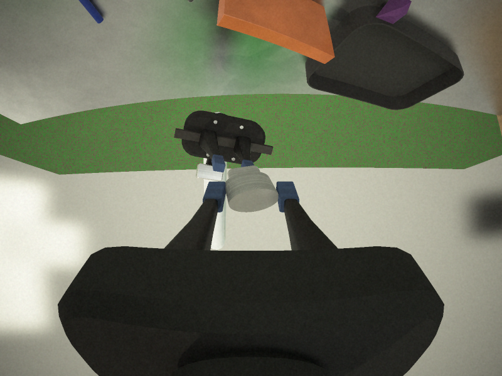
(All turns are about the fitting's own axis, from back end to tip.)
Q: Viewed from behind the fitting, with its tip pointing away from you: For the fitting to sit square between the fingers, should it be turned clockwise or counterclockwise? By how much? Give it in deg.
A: 4° clockwise
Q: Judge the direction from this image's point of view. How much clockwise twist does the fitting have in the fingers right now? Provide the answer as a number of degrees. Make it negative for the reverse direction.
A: -4
